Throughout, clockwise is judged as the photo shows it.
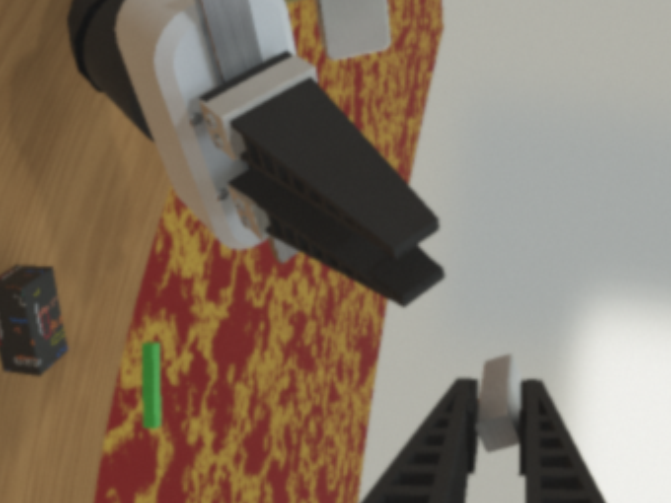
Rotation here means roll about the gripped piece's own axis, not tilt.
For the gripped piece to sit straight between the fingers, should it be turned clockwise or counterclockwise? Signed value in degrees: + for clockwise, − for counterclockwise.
19.9
